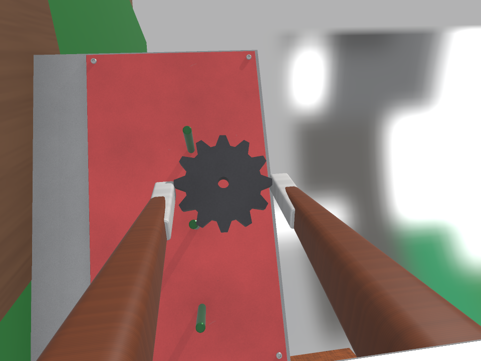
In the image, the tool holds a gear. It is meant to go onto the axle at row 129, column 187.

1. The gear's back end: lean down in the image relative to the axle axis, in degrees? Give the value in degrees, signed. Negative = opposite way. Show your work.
Leading end at (223, 184)
10 mm back along its center line: (223, 181)
If it were straight, that would be at (224, 181)
The difference has a component of 0.4 px up in the image
At about 2.08 px/mm, that's 0.4 / 2.08 = 0.2 mm
Its back end leans asin(0.2 / 10) = 1° that way, so its leading end points down in the image
=> -1

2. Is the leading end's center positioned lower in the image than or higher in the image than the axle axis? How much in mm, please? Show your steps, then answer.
Leading end at (223, 184), axle at (187, 129)
Gap along the axis ≈ 23.0 mm
Pushed straight on, it lands at (221, 190)
Its miss has a component of 60.2 px down in the image
Scale that way ≈ 1.66 px/mm
Offset = 60.2 / 1.66 = 36.3 mm
=> Lower, 36.3 mm

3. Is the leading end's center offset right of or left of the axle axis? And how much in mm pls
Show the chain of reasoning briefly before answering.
Leading end at (223, 184), axle at (187, 129)
Gap along the axis ≈ 23.0 mm
Pushed straight on, it lands at (221, 190)
Its miss has a component of 35.4 px right
Scale that way ≈ 1.71 px/mm
Offset = 35.4 / 1.71 = 20.7 mm
=> Right, 20.7 mm

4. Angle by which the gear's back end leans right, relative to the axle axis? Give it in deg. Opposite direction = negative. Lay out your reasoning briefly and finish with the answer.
Leading end at (223, 184)
10 mm back along its center line: (223, 181)
If it were straight, that would be at (224, 181)
The difference has a component of 0.8 px left
At about 2.1 px/mm, that's 0.8 / 2.1 = 0.4 mm
Its back end leans asin(0.4 / 10) = 2° that way, so its leading end points right
=> -2

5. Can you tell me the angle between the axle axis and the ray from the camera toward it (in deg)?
19°
